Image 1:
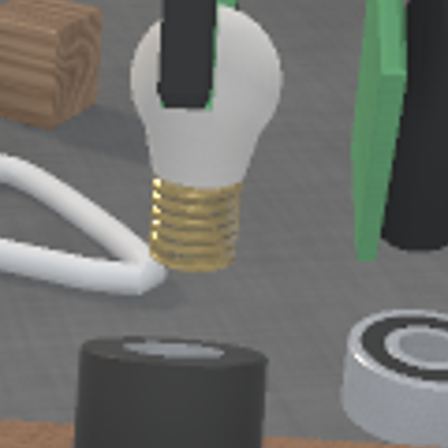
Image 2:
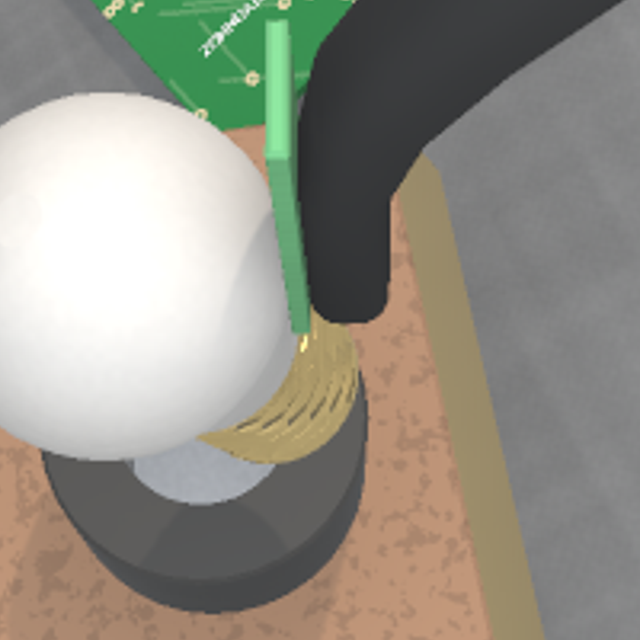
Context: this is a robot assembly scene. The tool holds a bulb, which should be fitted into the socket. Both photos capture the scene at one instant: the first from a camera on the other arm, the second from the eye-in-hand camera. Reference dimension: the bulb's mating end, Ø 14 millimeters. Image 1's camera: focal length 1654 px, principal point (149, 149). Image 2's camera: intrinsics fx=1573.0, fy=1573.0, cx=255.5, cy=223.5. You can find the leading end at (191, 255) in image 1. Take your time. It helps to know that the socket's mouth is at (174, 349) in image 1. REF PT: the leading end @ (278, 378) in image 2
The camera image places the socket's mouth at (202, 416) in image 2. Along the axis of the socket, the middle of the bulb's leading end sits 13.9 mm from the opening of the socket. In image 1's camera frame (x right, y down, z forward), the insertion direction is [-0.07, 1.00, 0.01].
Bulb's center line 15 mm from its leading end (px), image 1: (198, 164)
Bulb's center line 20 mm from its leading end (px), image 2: (168, 311)
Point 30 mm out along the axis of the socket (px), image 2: (168, 297)
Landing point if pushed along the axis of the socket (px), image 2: (283, 425)
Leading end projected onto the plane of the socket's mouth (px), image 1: (185, 344)
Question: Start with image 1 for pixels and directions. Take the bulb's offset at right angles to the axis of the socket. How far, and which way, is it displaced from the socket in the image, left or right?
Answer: 2 mm right
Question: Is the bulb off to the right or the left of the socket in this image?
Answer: The right
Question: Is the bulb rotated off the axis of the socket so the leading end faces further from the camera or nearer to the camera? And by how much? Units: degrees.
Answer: 20° further
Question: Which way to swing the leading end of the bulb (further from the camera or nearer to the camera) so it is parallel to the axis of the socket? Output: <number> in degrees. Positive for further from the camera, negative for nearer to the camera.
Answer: -20
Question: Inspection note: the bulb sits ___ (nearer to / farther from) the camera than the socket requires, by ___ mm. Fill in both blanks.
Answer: Farther from, 7 mm
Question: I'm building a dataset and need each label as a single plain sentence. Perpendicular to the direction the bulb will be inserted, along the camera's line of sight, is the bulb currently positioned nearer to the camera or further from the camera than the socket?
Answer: It is positioned further from the camera.
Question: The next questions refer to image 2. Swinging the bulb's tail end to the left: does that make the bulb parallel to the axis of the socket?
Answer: No
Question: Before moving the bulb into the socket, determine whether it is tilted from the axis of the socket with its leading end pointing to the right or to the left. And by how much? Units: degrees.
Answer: 20° right
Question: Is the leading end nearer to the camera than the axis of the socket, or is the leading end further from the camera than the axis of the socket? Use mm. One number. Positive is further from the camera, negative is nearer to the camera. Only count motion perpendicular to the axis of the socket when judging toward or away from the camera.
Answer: -2
